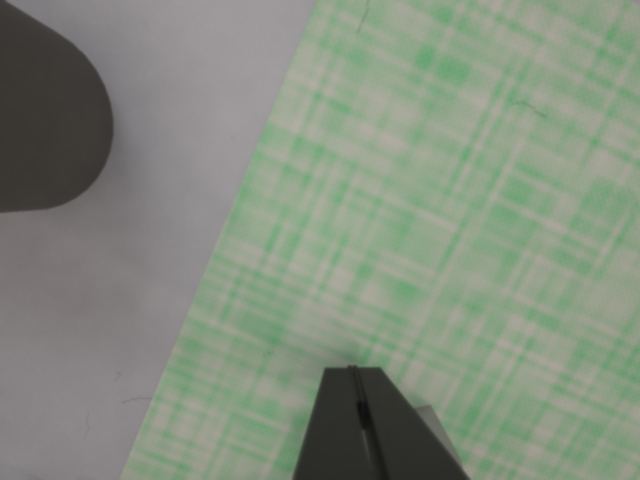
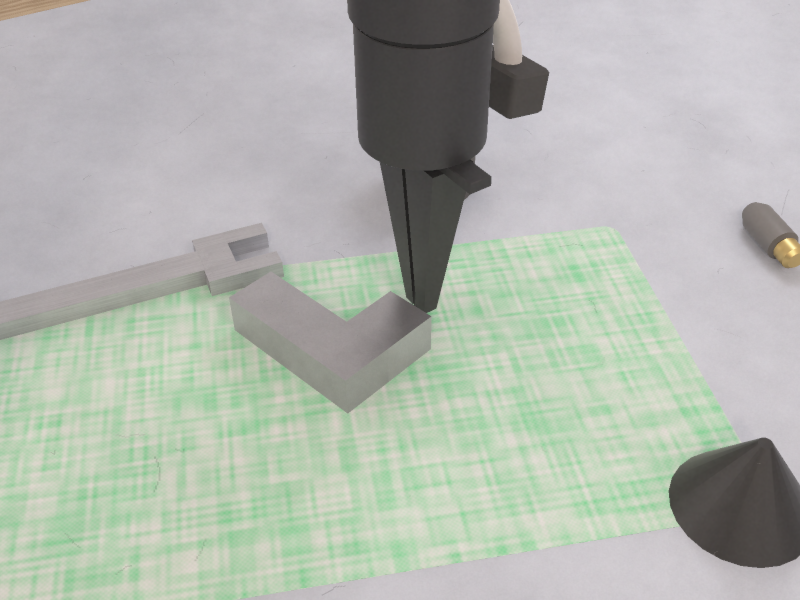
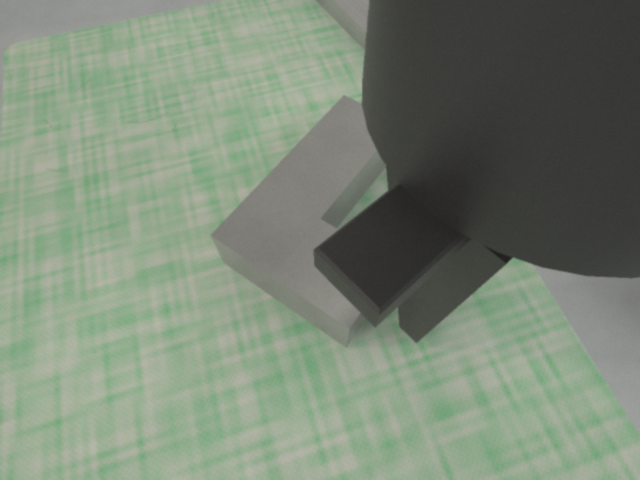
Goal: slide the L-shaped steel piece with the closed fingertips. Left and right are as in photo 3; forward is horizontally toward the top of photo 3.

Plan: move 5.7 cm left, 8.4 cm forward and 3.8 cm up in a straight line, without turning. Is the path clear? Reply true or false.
false
